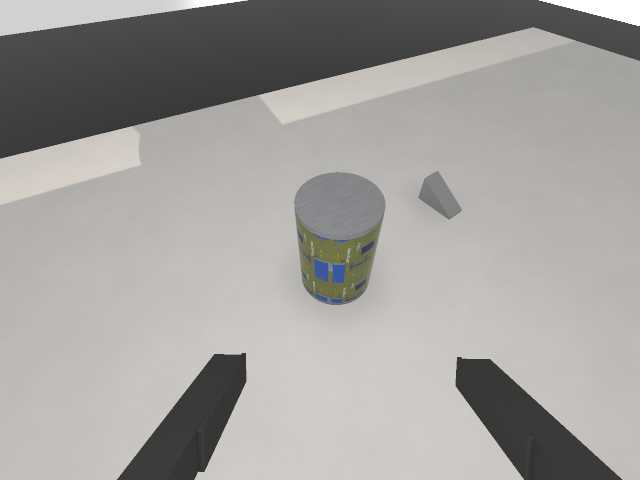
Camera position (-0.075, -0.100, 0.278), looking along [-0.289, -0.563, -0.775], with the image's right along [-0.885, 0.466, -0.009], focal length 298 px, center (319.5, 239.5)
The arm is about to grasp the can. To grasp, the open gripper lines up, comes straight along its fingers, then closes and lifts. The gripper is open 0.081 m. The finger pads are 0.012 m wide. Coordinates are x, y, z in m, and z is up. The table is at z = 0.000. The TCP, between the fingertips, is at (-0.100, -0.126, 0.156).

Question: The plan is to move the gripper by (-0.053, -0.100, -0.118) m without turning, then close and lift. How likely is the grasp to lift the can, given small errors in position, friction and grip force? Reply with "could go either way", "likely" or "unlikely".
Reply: unlikely

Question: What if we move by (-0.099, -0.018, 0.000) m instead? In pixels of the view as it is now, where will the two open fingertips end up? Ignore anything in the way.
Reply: (418, 242) and (576, 244)

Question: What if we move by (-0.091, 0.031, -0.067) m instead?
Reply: (432, 373) and (570, 376)
